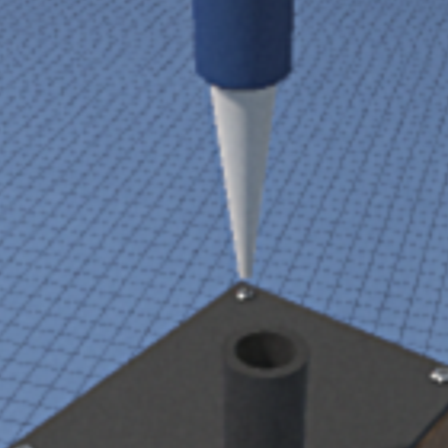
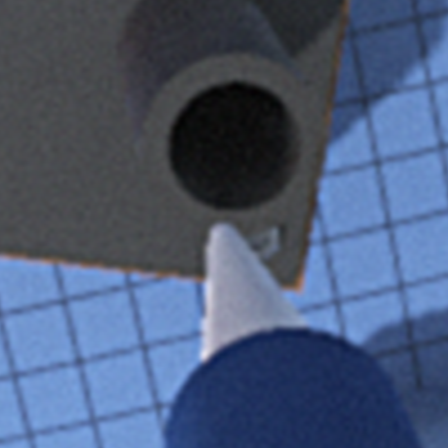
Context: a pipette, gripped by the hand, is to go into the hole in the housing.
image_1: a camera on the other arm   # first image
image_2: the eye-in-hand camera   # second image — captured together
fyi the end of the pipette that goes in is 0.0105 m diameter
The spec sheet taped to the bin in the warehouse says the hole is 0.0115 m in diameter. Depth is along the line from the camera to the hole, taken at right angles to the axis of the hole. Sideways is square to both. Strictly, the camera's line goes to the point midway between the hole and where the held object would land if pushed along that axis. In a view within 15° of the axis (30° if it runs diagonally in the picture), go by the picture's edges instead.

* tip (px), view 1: (245, 275)
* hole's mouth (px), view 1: (265, 350)
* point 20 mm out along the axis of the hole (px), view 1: (267, 255)
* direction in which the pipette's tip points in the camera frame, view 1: [0.00, 0.80, 0.60]
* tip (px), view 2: (223, 236)
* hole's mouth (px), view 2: (234, 146)
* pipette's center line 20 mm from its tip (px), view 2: (252, 331)
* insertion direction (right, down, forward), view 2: [0.00, -0.17, 0.99]
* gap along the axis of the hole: 16.8 mm
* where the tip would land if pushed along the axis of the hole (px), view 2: (203, 180)
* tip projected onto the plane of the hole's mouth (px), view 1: (245, 354)

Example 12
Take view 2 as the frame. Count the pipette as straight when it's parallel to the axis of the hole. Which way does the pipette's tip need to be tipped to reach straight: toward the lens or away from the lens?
Away from the lens, by 2°.

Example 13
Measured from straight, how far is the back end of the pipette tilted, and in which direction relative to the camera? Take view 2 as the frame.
2°, away from the camera

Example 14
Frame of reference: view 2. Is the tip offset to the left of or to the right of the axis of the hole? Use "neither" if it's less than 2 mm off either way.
left

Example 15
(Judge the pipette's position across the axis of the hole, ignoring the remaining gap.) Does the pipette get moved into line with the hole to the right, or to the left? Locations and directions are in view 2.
right

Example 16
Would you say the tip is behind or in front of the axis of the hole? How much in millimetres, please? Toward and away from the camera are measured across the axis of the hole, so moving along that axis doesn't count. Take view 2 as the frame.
1.8 mm behind
